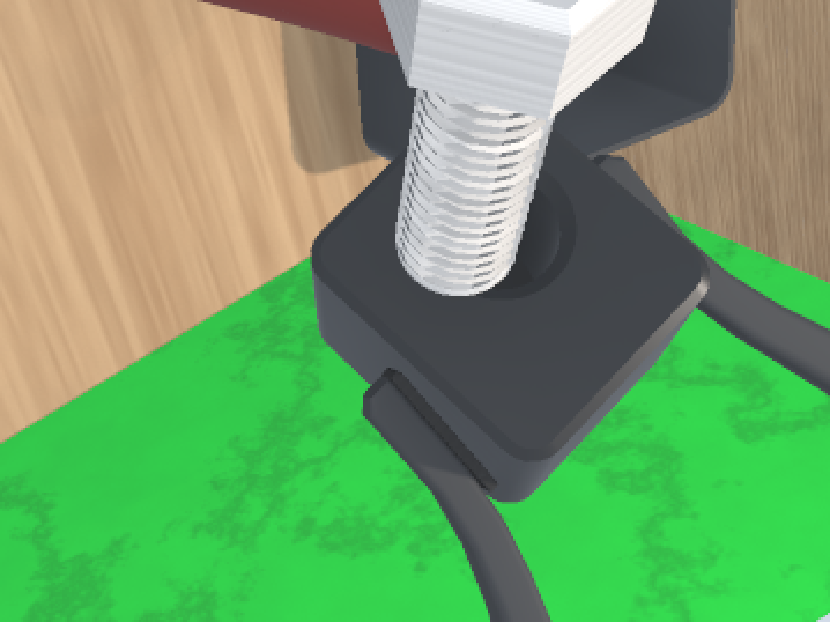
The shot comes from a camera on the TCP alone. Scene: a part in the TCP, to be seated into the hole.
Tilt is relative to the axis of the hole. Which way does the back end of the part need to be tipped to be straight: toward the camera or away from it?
The back end needs to be tipped toward the camera.
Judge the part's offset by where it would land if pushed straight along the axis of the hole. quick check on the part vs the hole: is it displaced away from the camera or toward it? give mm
toward the camera, 6.9 mm
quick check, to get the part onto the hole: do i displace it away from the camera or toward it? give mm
away from the camera, 6.9 mm
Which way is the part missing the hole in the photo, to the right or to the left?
It's missing it to the left.
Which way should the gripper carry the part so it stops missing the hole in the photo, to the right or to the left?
It should carry it to the right.
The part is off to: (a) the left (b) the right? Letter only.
a
